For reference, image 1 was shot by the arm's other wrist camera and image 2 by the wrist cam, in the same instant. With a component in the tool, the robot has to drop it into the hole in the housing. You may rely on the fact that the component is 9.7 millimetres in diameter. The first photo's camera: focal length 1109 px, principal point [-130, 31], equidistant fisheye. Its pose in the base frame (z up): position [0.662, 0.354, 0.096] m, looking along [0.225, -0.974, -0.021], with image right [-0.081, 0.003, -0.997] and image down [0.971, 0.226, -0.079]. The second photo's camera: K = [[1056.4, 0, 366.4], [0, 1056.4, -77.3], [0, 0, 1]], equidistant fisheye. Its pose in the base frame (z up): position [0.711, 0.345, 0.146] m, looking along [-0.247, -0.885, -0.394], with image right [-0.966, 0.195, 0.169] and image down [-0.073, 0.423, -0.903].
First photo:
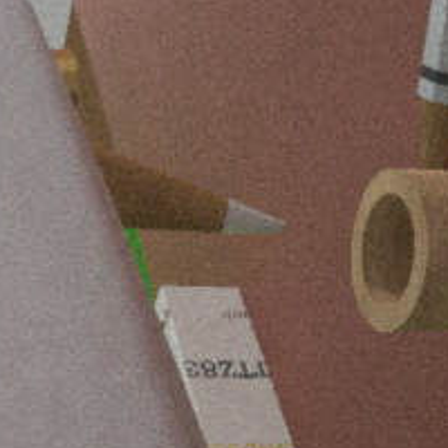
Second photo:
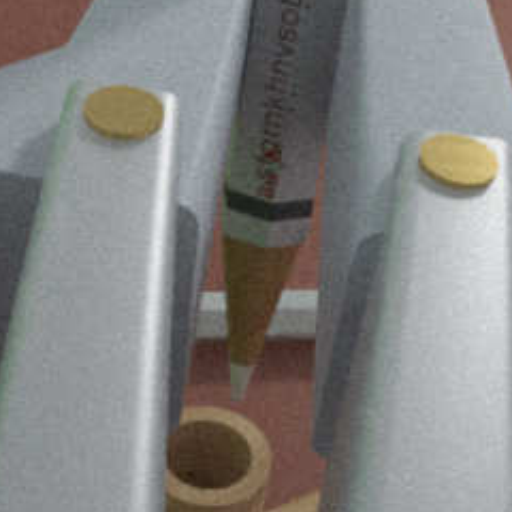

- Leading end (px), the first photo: [282, 227]
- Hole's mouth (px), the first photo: [386, 250]
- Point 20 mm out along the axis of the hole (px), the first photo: [179, 244]
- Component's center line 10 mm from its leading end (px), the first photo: [170, 203]
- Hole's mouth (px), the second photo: [207, 454]
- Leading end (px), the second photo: [236, 399]
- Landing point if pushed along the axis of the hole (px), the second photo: [227, 460]
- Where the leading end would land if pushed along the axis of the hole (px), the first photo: [396, 231]

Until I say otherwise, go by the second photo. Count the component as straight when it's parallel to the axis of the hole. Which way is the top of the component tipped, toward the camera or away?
away

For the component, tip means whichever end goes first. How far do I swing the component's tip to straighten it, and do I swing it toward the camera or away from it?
17°, away from the camera

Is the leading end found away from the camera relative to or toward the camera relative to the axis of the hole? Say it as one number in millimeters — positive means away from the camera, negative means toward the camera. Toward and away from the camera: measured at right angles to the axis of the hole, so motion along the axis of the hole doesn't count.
-0.4

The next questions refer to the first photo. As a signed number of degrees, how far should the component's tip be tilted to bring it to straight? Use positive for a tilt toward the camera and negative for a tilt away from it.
-14°
